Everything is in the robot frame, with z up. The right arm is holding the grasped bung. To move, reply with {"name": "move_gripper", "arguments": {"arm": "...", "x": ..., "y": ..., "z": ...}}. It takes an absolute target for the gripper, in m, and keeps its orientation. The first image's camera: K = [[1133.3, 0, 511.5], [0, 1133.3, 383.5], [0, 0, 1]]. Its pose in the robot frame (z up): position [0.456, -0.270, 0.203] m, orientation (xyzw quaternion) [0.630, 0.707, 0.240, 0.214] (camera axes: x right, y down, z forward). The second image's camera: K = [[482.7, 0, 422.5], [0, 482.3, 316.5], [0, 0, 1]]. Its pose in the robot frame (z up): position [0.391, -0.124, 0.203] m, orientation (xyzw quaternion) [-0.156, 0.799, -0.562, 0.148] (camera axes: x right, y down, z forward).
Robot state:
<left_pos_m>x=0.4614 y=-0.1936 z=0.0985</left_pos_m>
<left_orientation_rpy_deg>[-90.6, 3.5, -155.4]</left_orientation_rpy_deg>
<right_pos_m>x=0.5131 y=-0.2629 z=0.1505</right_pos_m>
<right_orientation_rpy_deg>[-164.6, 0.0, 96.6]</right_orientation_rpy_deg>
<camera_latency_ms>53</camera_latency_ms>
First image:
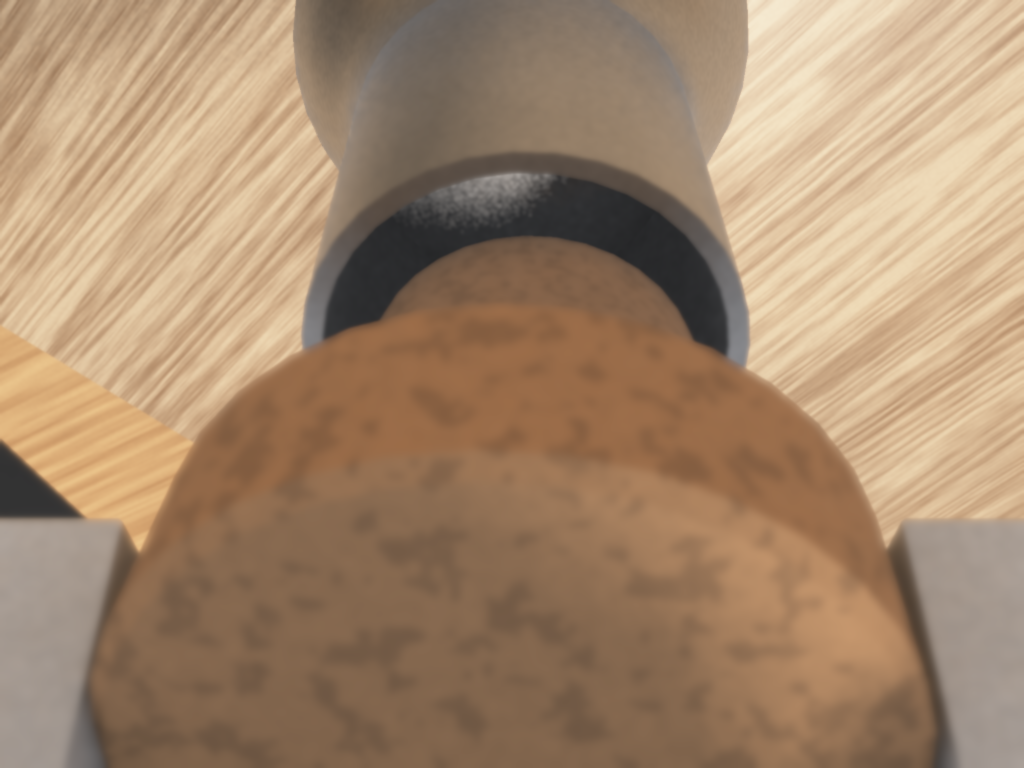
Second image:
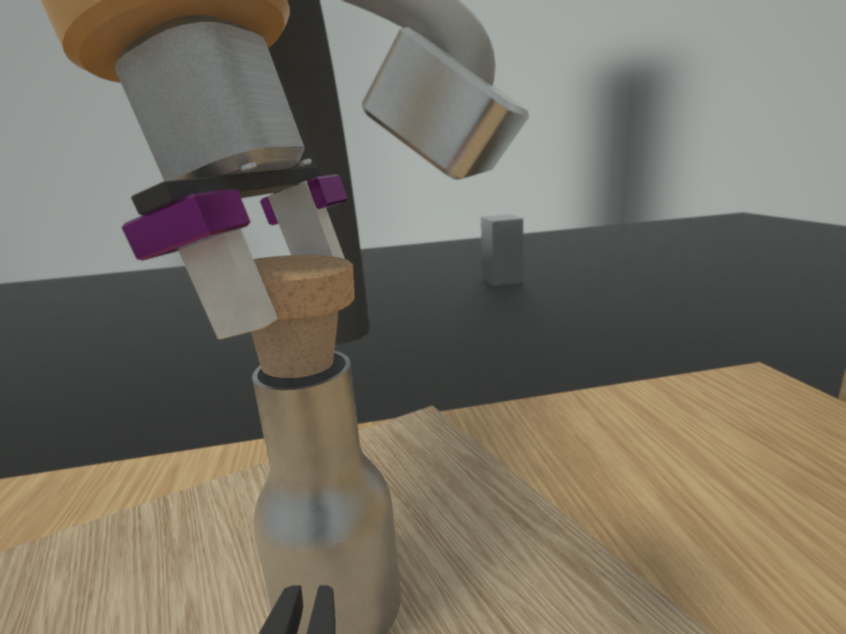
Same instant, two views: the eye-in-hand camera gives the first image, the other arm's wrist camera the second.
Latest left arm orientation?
[-90.6, 3.5, -155.4]

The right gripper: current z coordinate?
0.1505 m
